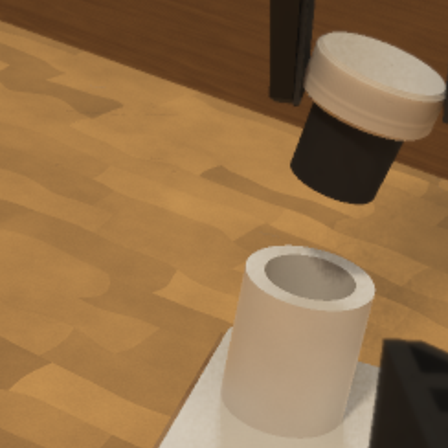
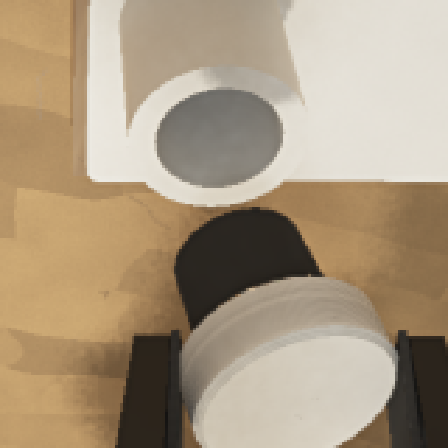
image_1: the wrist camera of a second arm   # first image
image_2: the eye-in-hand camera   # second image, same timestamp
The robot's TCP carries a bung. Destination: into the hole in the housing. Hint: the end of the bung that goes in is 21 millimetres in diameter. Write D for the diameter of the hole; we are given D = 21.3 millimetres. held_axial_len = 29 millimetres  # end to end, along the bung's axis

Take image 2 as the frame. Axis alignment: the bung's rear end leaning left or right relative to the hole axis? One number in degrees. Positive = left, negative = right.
-10
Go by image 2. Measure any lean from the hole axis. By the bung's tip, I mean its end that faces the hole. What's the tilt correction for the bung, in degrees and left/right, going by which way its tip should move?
10° right
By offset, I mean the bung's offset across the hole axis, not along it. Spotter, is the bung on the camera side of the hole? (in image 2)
No
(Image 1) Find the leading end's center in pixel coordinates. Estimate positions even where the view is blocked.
(332, 179)
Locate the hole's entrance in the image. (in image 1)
(310, 276)
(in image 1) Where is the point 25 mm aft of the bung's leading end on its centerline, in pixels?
(377, 78)
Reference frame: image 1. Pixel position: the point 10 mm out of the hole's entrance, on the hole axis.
(319, 238)
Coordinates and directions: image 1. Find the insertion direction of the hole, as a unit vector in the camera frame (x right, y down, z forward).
[-0.17, 0.89, 0.43]
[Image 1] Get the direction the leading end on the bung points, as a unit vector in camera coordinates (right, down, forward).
[-0.34, 0.83, 0.45]
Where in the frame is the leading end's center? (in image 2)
(237, 257)
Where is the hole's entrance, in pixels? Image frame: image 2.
(219, 139)
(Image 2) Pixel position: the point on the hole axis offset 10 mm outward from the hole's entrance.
(226, 179)
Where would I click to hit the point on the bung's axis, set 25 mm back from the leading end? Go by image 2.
(291, 384)
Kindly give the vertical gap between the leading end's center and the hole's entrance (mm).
25.4 mm
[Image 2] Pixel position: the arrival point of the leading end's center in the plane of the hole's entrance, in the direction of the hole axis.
(219, 148)
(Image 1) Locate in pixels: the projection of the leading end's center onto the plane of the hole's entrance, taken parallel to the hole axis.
(309, 280)
